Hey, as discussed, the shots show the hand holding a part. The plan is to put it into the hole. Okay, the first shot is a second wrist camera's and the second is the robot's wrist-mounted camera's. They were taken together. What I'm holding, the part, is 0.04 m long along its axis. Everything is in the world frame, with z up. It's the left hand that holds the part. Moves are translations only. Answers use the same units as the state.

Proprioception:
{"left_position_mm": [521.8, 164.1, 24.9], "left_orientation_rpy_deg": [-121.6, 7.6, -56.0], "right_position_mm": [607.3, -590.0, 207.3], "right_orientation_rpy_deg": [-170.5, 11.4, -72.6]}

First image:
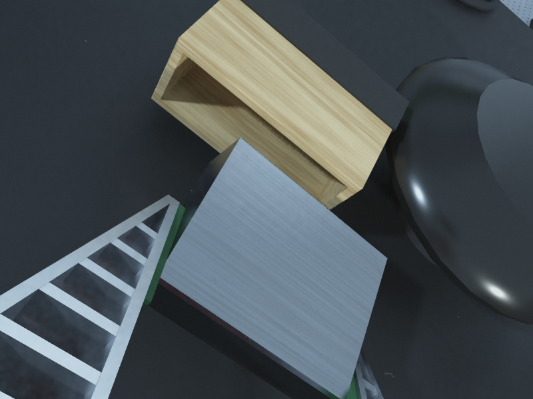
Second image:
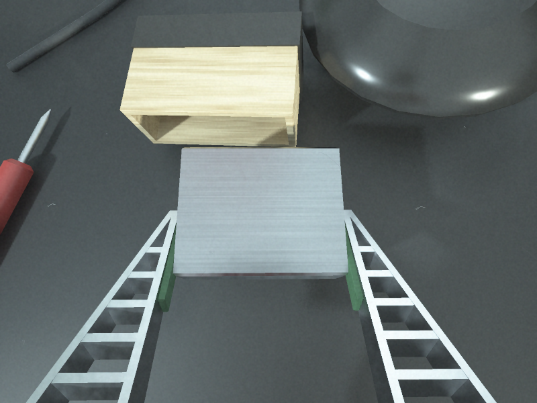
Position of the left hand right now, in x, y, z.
[521.8, 164.1, 24.9]
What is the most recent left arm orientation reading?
[-121.6, 7.6, -56.0]
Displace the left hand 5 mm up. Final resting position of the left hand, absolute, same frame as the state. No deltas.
[521.8, 164.1, 29.9]
